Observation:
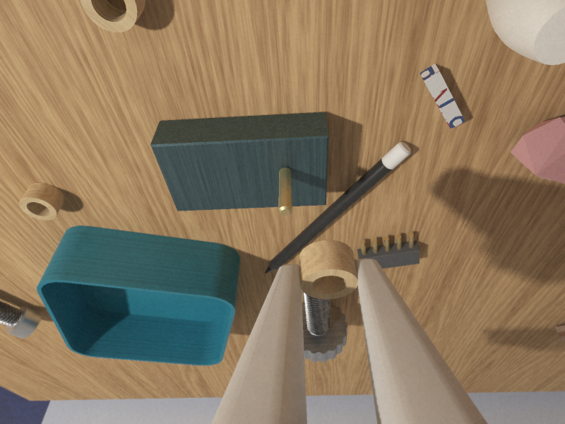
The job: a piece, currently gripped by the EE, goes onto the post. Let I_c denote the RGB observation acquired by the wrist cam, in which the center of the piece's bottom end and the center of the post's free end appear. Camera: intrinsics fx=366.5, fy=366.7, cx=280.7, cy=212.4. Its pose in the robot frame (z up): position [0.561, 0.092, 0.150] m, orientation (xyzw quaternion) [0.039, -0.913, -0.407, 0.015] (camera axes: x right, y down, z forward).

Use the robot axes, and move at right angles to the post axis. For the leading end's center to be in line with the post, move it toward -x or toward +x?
+x

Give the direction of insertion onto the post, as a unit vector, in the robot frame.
[0.00, 0.00, -1.00]

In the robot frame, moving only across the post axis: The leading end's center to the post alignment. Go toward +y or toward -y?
+y

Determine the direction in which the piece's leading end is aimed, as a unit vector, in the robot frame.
[0.01, 0.00, -1.00]

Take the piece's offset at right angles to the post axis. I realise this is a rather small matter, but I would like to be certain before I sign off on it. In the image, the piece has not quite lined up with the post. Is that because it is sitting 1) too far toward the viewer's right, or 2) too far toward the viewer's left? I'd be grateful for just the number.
1

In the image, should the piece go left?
Yes

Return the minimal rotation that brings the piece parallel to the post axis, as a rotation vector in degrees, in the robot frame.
[0, 1, 0]

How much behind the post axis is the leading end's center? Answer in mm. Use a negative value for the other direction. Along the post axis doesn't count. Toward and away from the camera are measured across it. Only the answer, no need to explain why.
-8.0

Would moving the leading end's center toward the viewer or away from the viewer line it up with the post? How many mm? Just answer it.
away, 8.0 mm
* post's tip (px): (285, 212)
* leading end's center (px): (326, 255)
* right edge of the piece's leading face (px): (353, 254)
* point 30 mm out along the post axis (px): (285, 270)
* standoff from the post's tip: 29.7 mm
